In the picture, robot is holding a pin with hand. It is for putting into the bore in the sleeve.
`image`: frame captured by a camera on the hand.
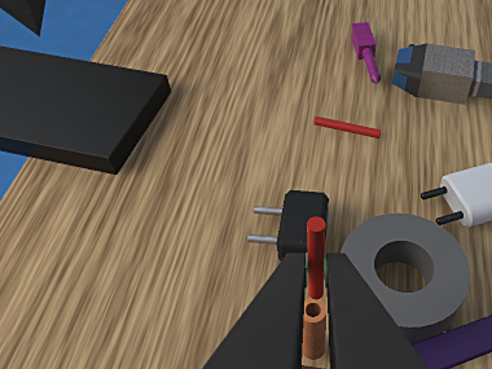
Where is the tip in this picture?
(316, 292)

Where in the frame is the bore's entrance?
(313, 309)

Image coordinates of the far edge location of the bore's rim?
(313, 302)

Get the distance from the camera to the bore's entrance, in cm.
22.0 cm

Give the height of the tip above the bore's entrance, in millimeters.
18.9

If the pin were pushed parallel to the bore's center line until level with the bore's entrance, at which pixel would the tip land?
(316, 314)

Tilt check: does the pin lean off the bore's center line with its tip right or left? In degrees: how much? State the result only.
0°

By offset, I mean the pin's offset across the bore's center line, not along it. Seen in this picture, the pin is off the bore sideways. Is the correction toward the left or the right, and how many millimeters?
Toward the left, 1.2 mm

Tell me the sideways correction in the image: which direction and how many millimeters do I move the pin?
Left, 1.2 mm

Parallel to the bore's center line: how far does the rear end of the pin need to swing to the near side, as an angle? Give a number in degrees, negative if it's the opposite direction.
2

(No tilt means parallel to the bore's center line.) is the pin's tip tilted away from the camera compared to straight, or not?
no
